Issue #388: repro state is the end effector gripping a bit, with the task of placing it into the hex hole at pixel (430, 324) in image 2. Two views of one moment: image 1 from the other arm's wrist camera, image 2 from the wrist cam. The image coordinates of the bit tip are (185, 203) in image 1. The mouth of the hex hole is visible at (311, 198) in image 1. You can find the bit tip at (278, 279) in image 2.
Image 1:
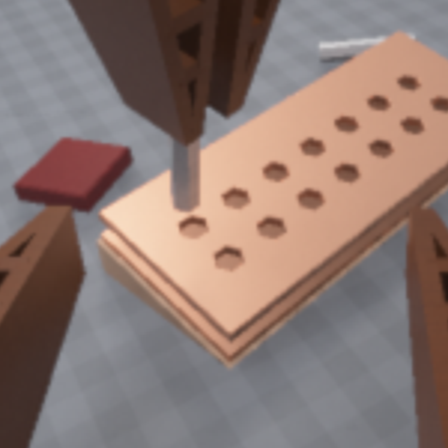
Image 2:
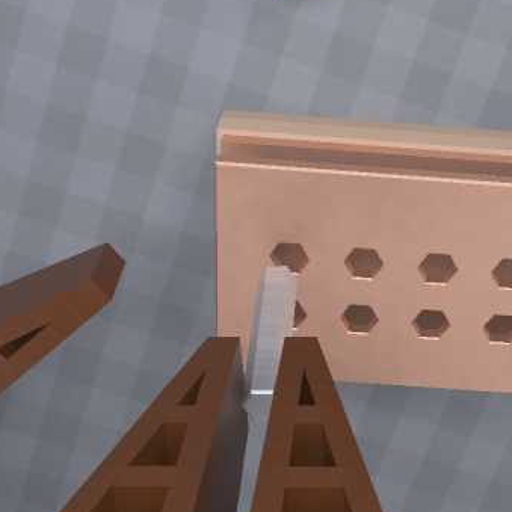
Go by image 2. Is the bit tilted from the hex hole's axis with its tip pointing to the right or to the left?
Left
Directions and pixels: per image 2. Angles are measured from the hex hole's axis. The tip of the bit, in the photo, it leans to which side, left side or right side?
left
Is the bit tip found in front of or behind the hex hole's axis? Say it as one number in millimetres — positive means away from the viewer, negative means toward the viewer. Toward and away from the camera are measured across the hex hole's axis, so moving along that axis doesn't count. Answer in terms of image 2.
-12
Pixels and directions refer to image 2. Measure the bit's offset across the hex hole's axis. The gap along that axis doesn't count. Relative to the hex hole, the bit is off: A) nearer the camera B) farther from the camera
A
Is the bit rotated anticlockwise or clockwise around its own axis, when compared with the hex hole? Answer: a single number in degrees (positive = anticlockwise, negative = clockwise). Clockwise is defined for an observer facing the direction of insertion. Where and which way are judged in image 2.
5
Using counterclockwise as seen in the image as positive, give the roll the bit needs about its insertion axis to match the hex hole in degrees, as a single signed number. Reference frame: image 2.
-5
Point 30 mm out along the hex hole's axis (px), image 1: (322, 97)
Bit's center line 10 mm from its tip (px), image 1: (185, 169)
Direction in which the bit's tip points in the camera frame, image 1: [-0.11, 0.73, 0.68]
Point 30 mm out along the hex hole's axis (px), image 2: (435, 445)
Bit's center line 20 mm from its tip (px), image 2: (269, 357)
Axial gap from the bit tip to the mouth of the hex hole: 7 mm
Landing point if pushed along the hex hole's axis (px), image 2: (282, 253)
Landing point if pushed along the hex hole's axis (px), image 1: (186, 227)
